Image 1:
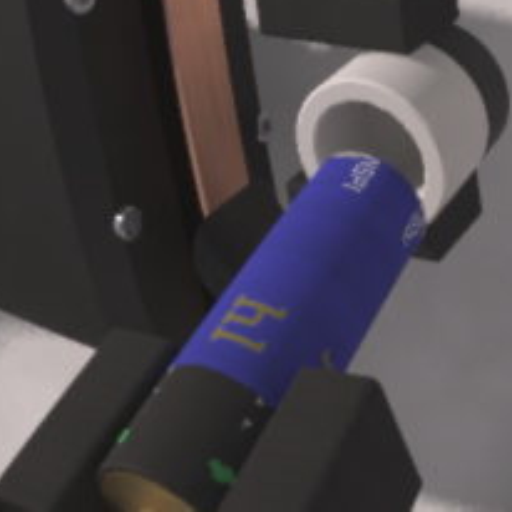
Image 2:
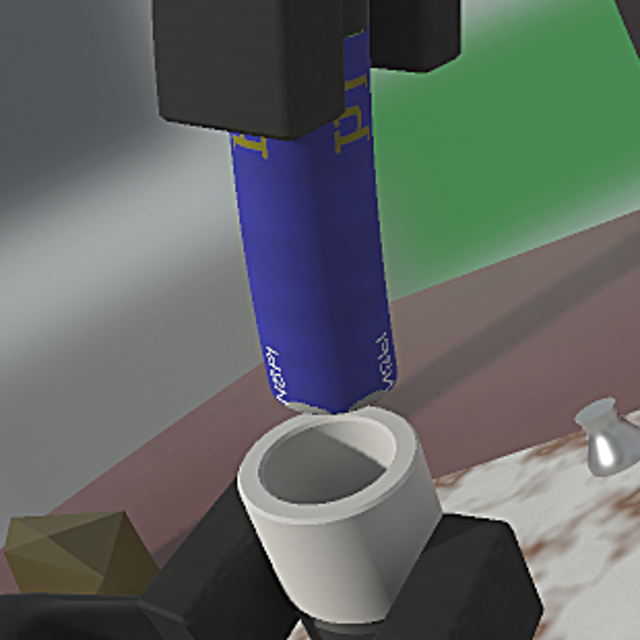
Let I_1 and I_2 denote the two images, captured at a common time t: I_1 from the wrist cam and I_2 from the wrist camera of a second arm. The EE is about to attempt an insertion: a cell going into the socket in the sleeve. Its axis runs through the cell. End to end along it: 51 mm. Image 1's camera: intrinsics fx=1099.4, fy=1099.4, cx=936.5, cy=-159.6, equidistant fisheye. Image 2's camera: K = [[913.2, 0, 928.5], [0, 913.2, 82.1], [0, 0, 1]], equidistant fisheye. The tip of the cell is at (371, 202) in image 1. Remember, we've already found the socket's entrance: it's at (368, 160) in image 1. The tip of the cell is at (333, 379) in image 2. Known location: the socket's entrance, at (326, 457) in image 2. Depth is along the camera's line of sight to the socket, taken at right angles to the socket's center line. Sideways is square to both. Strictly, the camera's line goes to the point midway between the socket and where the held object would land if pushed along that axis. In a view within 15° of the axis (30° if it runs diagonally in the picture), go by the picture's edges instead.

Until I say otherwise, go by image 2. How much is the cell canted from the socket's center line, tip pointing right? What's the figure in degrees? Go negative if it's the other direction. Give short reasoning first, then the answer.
Tip at (333, 379)
20 mm back along its center line: (307, 198)
If it were straight, that would be at (286, 198)
The difference has a component of 19.8 px right
At about 9.72 px/mm, that's 19.8 / 9.72 = 2.0 mm
Its rear end leans asin(2.0 / 20) = 6° that way, so its tip points left
So: -6

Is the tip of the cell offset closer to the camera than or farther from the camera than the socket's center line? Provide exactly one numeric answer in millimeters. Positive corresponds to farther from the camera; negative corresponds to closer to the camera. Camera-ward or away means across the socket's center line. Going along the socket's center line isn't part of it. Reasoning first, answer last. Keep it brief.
Image 2: tip at (333, 379), socket at (326, 457)
Image 1: tip at (371, 202), socket at (368, 160)
Let g be the gap along the axis, d the offset away from image 2's camera, and s the offset to the right in image 2
s ≈ 3.6 mm
In image 2 it looks 7.4 mm out along the axis: 0.84 g + 0.53 d - 0.01 s = 7.4
In image 1 it looks 3.3 mm out along the axis: 0.64 g - 0.77 d = 3.3
Solving: g = 7.6 mm, d = 2.0 mm
So: +2.0
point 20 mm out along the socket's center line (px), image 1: (289, 240)
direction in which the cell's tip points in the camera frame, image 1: [-0.03, -0.29, 0.96]
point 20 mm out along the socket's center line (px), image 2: (272, 286)
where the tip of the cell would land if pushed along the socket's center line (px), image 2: (353, 438)
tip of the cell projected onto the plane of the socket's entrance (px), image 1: (397, 173)

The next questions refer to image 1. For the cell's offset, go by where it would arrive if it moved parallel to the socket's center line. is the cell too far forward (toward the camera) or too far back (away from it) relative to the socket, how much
too far forward, 1.9 mm
